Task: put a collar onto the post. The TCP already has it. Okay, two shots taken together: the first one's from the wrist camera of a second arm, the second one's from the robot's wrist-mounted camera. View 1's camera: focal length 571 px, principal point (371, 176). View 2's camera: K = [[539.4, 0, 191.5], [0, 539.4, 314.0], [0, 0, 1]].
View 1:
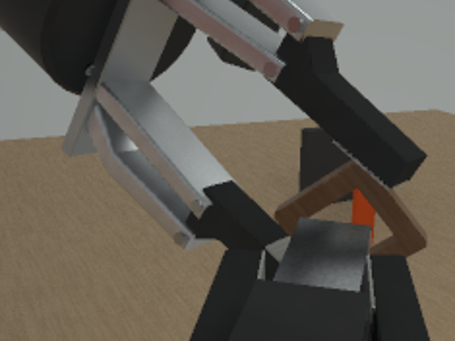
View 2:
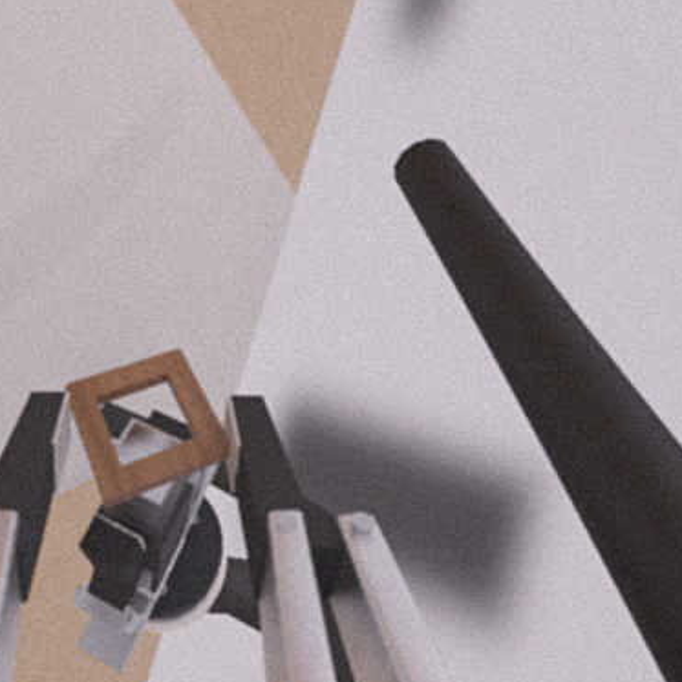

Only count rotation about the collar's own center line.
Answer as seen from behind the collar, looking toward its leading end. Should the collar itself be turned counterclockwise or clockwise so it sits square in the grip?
clockwise
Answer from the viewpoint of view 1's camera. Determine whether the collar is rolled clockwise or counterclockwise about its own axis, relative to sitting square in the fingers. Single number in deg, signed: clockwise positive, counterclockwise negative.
22.8
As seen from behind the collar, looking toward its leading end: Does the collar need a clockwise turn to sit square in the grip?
yes
